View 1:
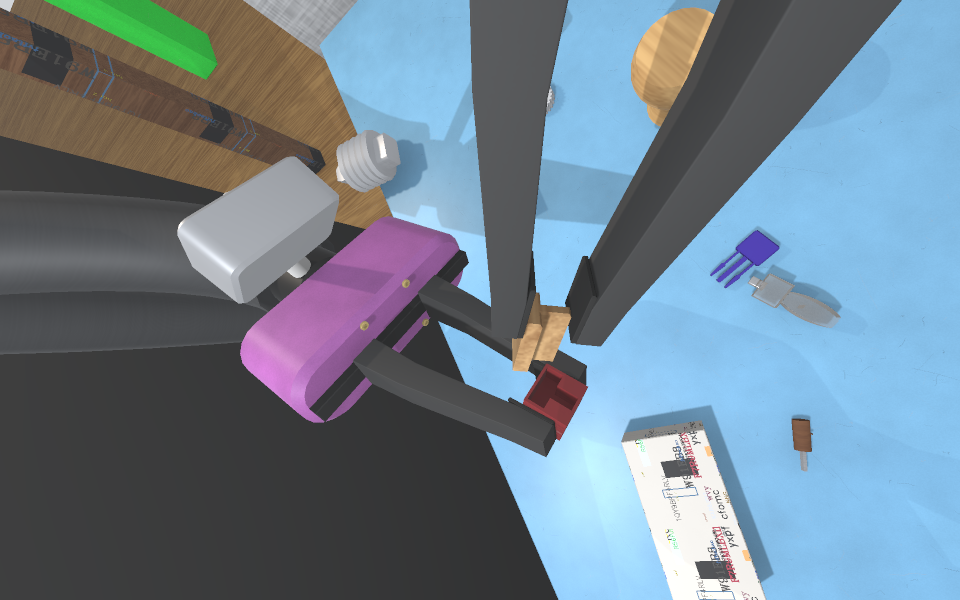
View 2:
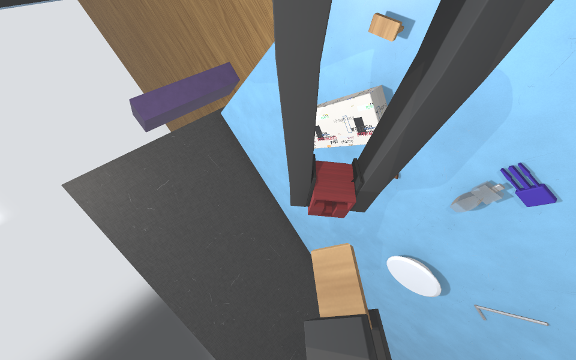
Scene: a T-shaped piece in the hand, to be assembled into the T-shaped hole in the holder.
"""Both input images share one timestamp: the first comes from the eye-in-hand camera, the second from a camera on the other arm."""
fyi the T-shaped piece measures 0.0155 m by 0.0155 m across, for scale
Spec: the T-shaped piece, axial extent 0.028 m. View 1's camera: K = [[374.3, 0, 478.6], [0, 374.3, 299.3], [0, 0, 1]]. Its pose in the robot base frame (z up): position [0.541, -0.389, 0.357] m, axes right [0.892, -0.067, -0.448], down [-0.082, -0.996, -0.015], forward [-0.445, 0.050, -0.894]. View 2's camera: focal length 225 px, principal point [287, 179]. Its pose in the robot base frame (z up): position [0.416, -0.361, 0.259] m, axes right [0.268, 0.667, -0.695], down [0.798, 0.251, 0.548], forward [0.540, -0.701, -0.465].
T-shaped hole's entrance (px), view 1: [556, 393]
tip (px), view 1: [531, 355]
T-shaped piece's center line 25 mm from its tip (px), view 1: [545, 314]
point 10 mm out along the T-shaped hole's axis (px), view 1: [559, 383]
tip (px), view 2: [335, 249]
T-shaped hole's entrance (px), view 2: [330, 208]
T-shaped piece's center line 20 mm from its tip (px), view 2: [346, 304]
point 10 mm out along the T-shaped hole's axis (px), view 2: [330, 227]
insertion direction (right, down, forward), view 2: [0.07, -0.85, 0.53]
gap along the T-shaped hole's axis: 23.8 mm
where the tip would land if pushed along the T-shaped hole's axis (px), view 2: [332, 197]
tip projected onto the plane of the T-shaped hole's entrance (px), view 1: [528, 380]
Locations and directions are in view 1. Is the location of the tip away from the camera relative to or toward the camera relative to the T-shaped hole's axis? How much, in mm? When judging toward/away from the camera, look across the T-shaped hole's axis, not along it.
away, 1.9 mm
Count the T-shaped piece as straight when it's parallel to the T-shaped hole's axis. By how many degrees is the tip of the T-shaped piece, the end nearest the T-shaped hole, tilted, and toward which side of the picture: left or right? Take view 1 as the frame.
5° to the left
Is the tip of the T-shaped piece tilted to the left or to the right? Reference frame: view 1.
The tip is tilted to the left.
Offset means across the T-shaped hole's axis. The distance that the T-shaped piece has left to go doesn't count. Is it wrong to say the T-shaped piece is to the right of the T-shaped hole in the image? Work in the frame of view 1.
Yes
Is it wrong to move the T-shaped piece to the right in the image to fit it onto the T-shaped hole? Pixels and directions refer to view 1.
No
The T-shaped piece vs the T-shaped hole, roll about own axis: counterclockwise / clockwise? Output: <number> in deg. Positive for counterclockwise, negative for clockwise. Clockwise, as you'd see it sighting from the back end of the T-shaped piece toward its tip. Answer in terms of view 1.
32
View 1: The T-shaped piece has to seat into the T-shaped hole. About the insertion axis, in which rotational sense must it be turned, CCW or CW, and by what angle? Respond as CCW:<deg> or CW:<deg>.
CW:32
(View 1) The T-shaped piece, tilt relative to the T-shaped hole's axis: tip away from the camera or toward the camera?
toward
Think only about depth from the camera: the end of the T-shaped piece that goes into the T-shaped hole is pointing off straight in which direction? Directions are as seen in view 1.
Toward the camera
